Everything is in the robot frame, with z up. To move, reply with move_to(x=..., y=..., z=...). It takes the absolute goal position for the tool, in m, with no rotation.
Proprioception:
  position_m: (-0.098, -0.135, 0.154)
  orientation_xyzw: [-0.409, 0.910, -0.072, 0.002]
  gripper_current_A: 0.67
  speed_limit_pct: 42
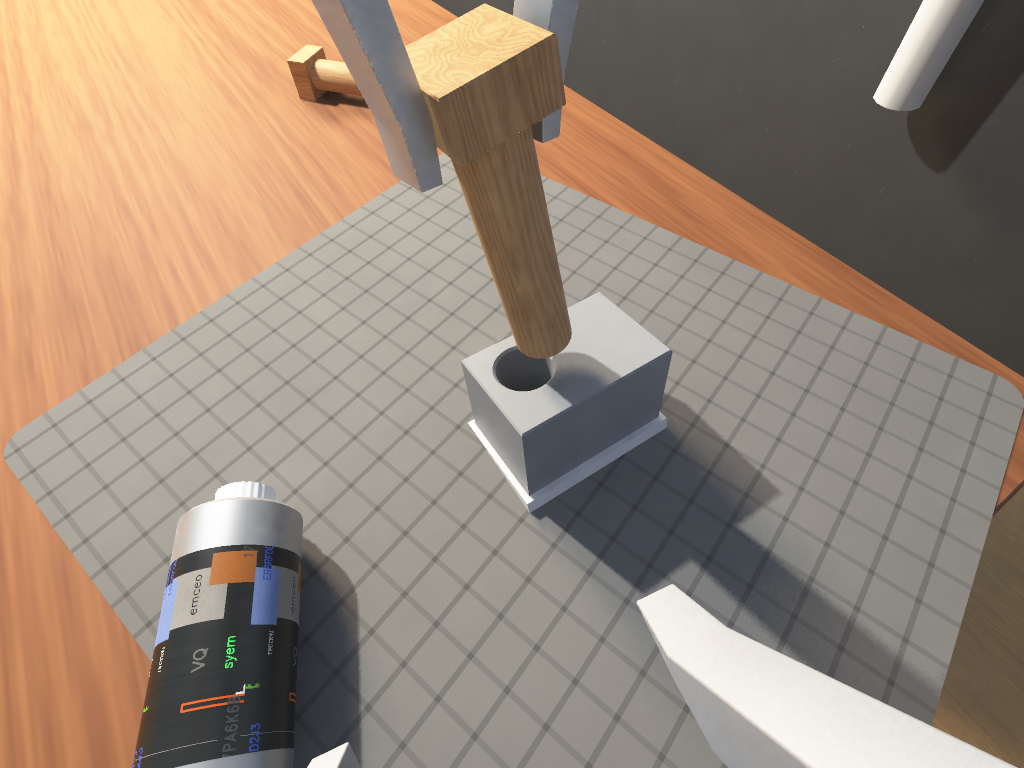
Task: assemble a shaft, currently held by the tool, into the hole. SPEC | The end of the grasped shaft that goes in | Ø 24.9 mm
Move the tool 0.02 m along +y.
move_to(x=-0.098, y=-0.115, z=0.154)
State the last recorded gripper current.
0.67 A
